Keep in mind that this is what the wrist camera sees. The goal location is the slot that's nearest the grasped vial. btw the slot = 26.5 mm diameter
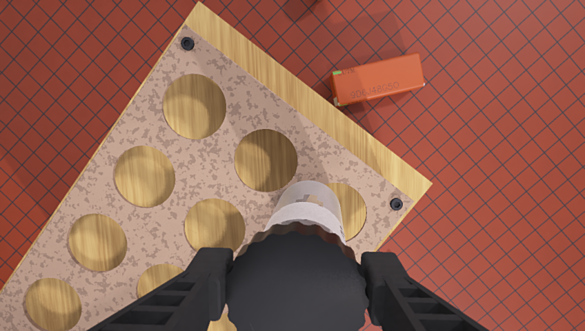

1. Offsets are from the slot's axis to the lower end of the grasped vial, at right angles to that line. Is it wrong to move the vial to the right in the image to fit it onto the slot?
No
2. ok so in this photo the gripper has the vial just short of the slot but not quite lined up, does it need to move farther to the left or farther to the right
farther to the right
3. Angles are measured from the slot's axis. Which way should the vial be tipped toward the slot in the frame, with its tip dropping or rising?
dropping
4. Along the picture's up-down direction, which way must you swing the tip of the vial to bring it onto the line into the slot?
Downward
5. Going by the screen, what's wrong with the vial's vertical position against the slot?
It's high
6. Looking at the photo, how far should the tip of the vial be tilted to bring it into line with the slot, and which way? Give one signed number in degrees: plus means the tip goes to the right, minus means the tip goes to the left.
-4°
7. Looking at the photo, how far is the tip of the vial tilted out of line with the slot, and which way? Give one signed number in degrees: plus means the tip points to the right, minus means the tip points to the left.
4°
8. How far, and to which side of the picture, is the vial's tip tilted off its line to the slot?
4° to the right
